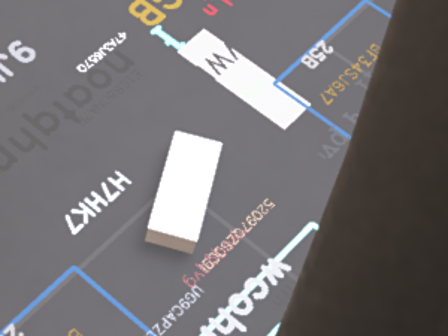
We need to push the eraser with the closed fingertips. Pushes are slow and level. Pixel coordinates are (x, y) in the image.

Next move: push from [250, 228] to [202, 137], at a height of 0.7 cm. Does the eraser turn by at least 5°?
Yes.
